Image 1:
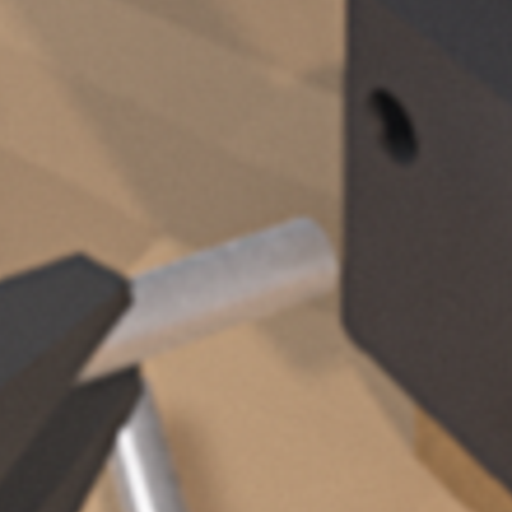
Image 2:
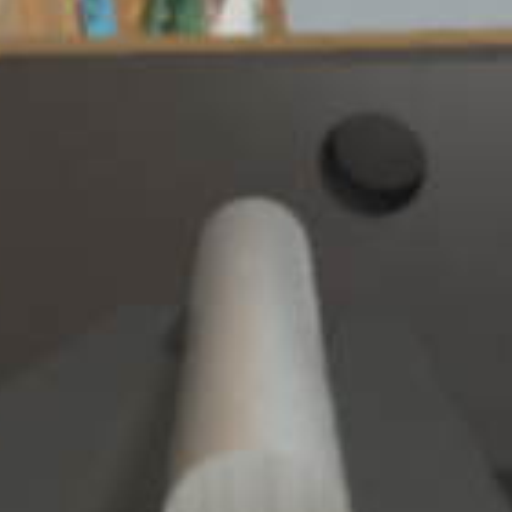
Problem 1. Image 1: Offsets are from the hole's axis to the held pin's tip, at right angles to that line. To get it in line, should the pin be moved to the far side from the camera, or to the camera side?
To the camera side, 4.7 mm.

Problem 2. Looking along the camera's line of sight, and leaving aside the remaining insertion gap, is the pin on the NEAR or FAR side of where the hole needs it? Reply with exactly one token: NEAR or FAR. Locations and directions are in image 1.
FAR

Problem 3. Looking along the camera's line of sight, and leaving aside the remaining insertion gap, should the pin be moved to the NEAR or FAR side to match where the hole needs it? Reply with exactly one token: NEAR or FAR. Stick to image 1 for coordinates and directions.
NEAR

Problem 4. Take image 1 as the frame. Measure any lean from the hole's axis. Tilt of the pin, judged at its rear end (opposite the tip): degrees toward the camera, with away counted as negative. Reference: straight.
7°

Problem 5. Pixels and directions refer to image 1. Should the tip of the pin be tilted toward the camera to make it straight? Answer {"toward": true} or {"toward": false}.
{"toward": true}

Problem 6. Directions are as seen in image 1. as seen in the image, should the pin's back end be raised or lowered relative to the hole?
it should be lowered.

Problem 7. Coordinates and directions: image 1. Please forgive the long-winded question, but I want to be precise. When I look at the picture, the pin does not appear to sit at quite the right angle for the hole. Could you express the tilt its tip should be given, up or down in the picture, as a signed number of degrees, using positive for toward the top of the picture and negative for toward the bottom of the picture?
+6°

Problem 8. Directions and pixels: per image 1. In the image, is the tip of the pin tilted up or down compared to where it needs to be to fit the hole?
down

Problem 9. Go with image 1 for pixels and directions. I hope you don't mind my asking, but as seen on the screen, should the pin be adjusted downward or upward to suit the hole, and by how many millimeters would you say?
Upward, 12.1 mm

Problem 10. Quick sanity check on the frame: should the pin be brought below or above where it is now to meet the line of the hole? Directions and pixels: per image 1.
Above

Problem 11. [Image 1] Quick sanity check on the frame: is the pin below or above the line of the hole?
Below
